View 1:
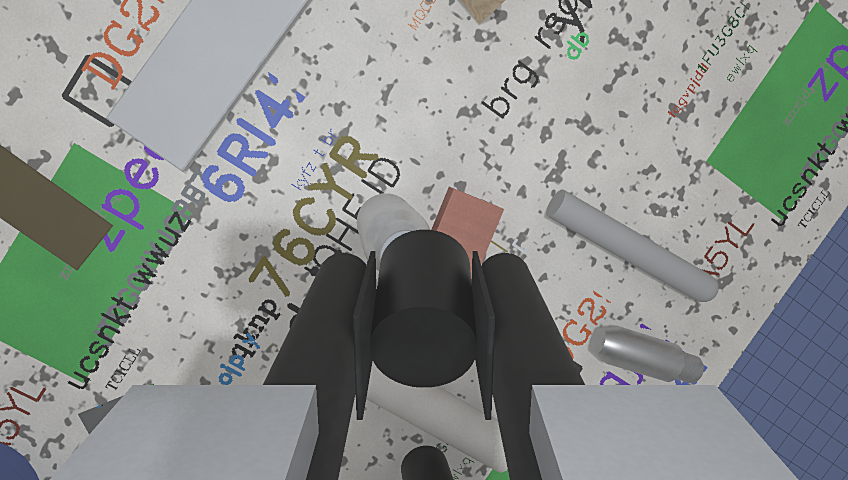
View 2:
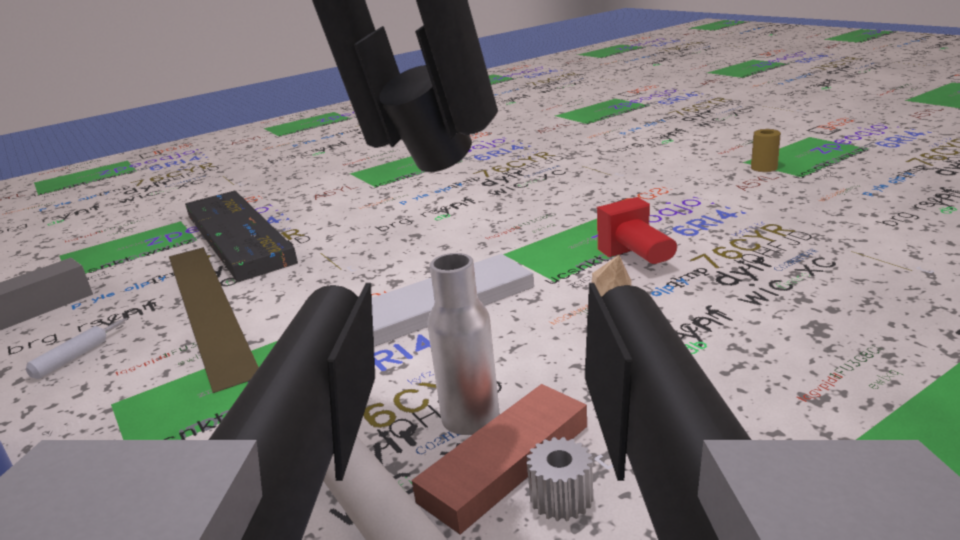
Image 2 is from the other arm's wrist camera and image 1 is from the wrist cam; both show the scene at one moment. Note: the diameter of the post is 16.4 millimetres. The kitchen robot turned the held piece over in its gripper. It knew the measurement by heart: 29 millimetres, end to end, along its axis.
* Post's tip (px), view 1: (406, 256)
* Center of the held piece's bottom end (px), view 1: (425, 267)
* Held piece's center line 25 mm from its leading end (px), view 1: (423, 337)
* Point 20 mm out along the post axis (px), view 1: (415, 271)
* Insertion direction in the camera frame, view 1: [-0.15, -0.17, 0.97]
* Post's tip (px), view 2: (451, 262)
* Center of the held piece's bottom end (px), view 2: (444, 152)
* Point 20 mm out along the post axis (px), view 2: (445, 211)
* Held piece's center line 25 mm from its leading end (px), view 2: (413, 93)
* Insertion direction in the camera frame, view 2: [0.09, 0.89, 0.45]
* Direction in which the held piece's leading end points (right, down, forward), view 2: [0.36, 0.66, 0.66]
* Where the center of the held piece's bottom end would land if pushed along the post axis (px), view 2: (456, 255)
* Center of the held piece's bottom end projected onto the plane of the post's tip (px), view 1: (405, 238)

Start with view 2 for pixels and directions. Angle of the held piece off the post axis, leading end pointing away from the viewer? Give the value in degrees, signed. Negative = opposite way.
16

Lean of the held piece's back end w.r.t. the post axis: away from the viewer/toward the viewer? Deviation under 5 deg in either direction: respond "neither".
Toward

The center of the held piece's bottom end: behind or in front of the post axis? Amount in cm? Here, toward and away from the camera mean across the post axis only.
Behind, 0.5 cm

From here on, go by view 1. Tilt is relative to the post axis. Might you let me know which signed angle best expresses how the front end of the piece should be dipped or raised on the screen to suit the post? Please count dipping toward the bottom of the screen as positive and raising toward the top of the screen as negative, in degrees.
+22°

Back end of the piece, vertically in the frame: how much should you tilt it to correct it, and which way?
22°, up
